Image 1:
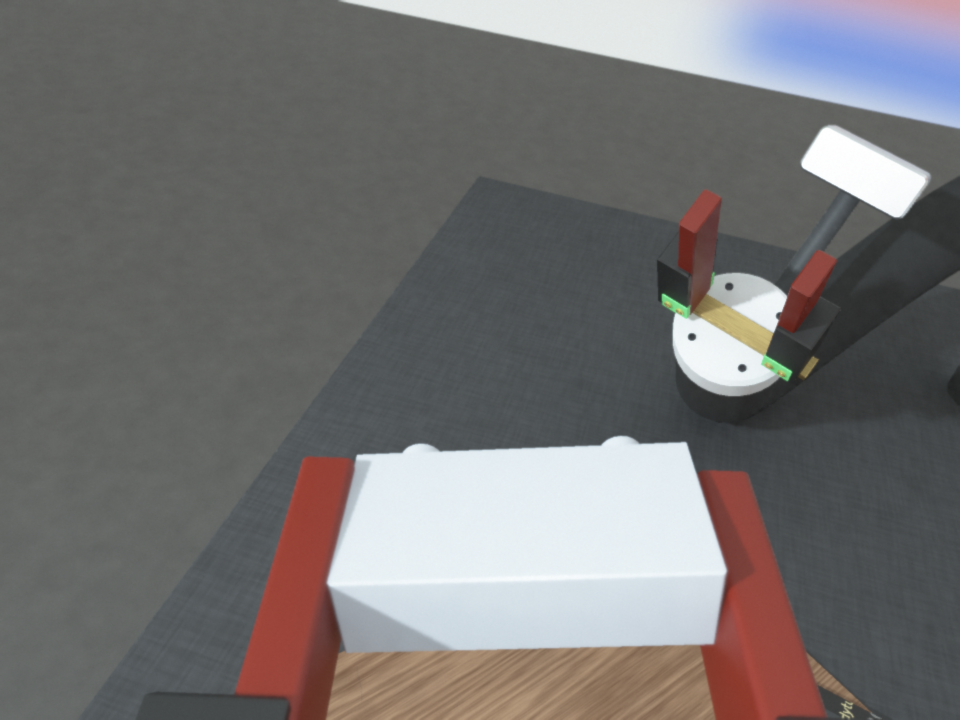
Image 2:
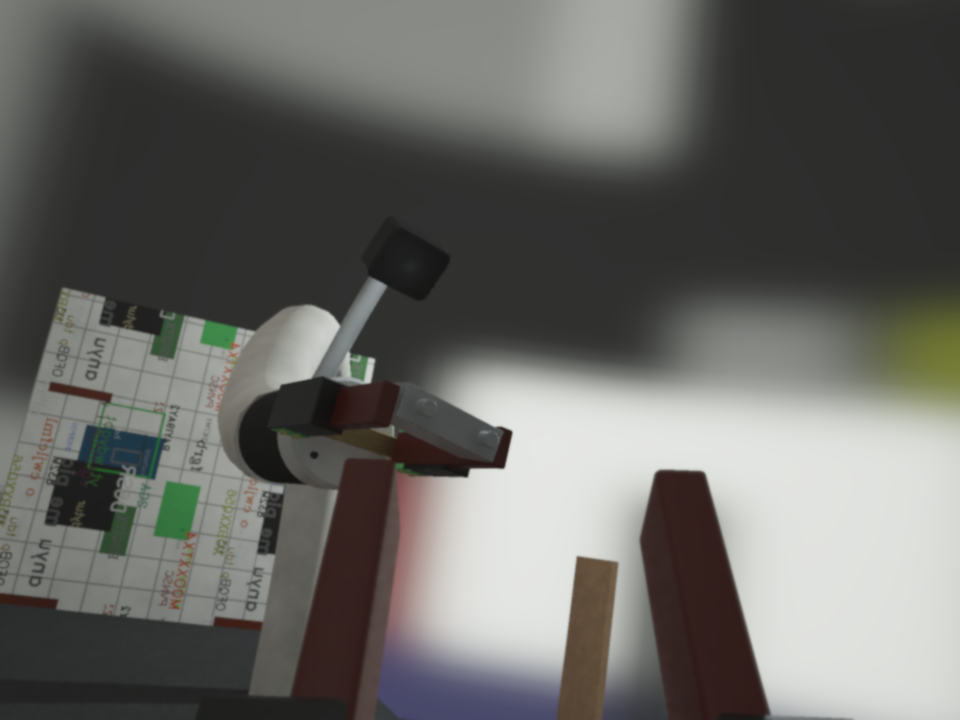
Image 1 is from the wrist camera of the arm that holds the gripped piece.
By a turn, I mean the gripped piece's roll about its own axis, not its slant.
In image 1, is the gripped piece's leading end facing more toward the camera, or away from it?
Away
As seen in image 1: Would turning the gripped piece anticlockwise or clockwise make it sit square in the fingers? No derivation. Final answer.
Clockwise
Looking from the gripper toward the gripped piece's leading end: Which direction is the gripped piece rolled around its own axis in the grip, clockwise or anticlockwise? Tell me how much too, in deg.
4.9° anticlockwise
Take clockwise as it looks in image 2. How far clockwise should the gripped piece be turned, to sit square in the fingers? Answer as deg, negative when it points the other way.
-4.9
